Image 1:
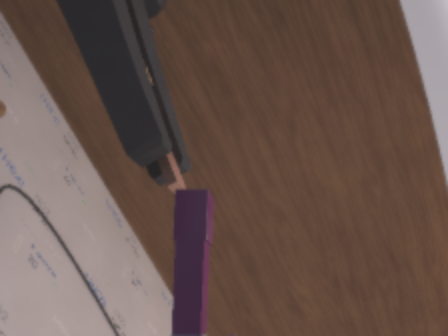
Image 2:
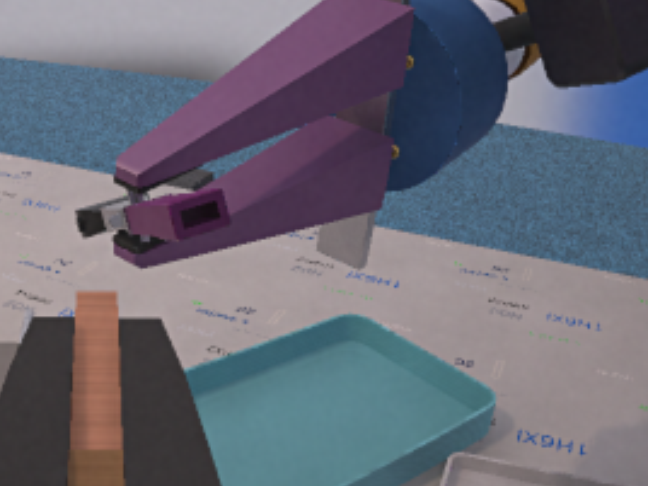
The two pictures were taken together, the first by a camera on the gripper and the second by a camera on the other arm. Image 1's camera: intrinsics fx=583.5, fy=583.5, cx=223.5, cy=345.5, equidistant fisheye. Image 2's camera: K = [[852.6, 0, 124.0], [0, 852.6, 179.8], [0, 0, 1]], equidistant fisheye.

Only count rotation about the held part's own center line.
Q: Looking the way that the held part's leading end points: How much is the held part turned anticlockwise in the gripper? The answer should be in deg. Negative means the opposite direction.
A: -9

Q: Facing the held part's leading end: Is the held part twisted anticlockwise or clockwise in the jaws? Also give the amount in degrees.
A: Anticlockwise, 9°
